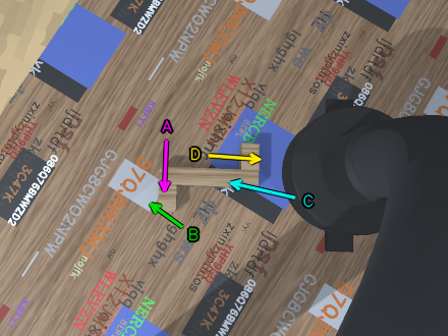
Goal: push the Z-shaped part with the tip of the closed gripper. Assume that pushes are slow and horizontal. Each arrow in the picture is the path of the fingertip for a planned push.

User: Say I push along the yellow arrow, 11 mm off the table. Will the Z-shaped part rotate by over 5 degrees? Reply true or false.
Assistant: true
